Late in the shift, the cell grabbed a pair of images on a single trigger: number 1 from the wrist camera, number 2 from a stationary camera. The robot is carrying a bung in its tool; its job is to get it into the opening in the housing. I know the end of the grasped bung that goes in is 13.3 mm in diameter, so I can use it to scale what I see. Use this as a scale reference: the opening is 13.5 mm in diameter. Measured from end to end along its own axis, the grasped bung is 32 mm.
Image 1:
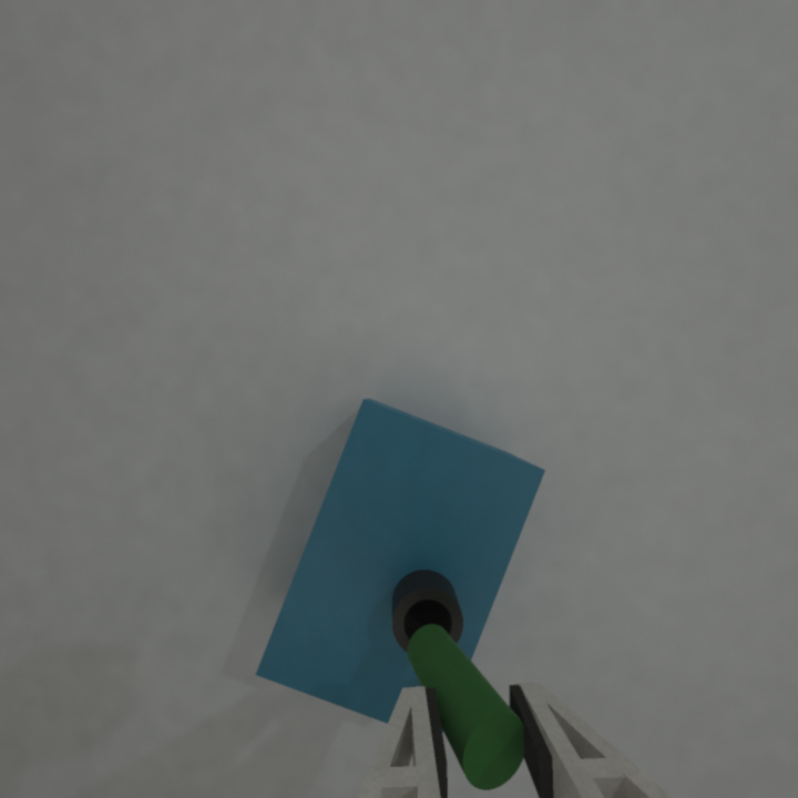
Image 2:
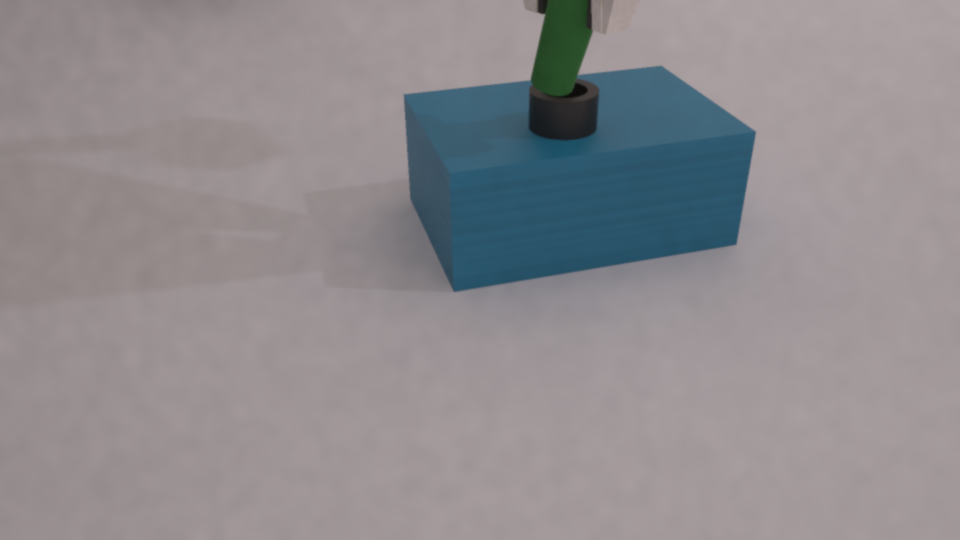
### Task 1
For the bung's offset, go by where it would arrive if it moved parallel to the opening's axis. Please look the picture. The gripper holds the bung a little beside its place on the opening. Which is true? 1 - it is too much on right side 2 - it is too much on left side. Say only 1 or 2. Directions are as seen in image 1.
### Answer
2

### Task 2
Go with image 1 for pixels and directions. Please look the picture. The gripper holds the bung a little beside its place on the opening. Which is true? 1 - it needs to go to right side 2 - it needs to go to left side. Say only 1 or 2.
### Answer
1

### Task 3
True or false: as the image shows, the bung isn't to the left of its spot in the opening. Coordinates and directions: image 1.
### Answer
False

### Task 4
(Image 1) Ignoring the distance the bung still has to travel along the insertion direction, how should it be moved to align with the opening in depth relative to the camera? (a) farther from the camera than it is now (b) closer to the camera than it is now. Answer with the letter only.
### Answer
b

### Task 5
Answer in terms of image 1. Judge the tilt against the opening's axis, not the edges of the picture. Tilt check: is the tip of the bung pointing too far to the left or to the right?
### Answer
left
